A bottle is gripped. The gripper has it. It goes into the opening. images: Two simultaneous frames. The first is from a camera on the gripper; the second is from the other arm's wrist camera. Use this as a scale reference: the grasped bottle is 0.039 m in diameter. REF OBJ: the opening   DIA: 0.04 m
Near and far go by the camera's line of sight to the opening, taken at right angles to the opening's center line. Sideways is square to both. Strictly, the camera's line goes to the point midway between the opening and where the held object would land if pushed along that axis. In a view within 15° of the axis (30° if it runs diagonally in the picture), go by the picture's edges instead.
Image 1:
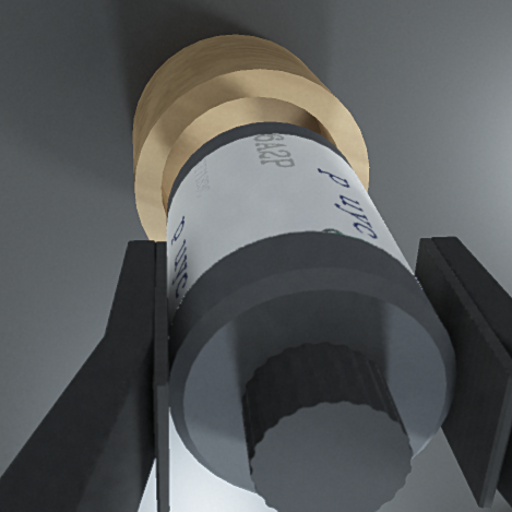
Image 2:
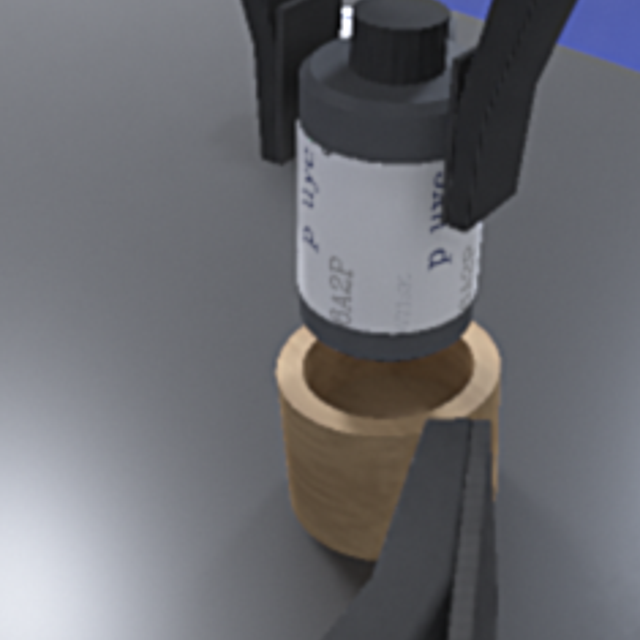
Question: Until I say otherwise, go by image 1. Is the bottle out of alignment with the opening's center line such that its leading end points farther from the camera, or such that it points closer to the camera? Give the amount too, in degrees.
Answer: 1° closer
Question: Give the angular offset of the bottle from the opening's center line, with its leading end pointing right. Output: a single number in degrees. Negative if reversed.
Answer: +3
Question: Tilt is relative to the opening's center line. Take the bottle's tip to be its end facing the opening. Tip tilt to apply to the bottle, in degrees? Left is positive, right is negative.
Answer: +3°
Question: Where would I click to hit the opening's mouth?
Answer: [252, 187]
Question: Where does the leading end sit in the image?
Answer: [262, 210]
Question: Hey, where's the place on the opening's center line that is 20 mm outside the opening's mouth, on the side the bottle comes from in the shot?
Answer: [267, 223]
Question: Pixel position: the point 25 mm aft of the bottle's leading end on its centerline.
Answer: [278, 270]
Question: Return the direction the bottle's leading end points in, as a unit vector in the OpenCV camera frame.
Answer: [-0.01, -0.46, 0.89]
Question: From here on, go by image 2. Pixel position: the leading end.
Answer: [386, 315]
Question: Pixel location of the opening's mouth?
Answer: [388, 363]
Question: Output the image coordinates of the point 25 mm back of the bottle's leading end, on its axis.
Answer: [390, 219]
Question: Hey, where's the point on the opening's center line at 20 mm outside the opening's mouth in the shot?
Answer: [385, 291]
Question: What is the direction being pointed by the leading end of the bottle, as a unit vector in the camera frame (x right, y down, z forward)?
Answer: [-0.11, 0.76, 0.64]
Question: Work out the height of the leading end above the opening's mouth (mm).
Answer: 13.8
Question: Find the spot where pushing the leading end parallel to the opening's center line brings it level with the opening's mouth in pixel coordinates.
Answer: [387, 364]
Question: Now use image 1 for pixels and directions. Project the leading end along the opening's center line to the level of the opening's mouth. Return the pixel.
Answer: [252, 186]
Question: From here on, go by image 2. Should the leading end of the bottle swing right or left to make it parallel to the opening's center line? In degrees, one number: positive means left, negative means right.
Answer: -3
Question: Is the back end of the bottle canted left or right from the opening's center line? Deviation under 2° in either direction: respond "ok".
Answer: Right
